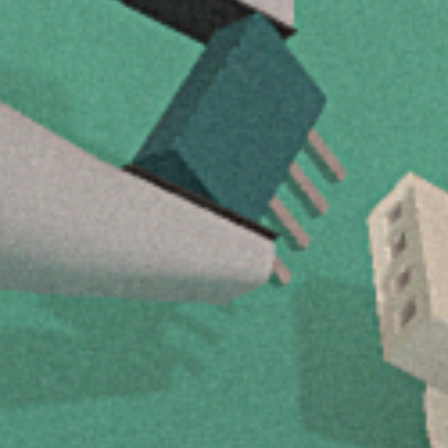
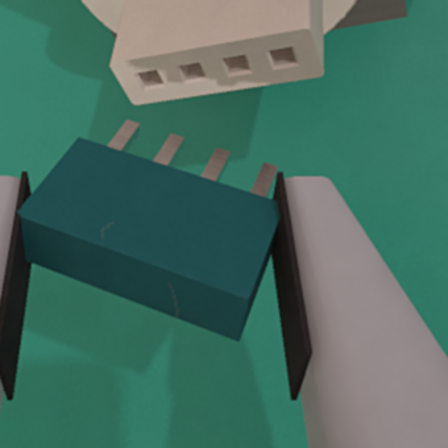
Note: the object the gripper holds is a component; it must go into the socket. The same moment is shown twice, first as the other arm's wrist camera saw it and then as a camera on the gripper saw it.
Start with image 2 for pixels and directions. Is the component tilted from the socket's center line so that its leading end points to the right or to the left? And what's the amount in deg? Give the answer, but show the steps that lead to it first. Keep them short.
Leading end at (199, 148)
30 mm back along its center line: (126, 274)
If it were straight, that would be at (178, 319)
The difference has a component of 55.3 px to the left
At about 7.34 px/mm, that's 55.3 / 7.34 = 7.5 mm
Its tail end leans asin(7.5 / 30) = 14° that way, so its leading end points to the right
Answer: 14° right
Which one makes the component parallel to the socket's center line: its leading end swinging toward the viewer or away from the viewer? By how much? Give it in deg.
15° toward
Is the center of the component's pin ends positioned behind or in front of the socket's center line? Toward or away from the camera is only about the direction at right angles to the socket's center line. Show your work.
Image 2: leading end at (199, 148), socket at (214, 69)
Image 1: leading end at (311, 228), socket at (398, 262)
Let g be the gap along the axis, d the offset away from image 2's camera, and s the offset to the right in image 2
s ≈ -0.9 mm
In image 2 it looks 13.1 mm out along the axis: 0.73 g + 0.68 d = 13.1
In image 1 it looks 2.0 mm across the axis (down is positive): 0.59 d + 0.8 s = 2.0
Solving: g = 13.7 mm, d = 4.6 mm
Answer: behind
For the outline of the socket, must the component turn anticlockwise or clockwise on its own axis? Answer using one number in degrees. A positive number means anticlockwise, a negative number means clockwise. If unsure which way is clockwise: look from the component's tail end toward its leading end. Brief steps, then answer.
Across its leading end, its midline runs from (126, 125) to (276, 172)
Matched to the socket, that would run from (130, 149) to (276, 146)
So it's rolled about 22° clockwise
Answer: 22
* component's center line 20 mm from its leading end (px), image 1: (237, 134)
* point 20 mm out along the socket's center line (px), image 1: (294, 204)
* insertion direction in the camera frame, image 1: [0.83, 0.48, 0.29]
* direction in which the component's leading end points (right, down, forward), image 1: [0.59, 0.75, 0.31]
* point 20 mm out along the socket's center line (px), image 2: (203, 163)
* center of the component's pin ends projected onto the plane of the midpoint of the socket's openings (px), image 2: (207, 86)
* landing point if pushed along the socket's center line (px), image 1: (381, 268)
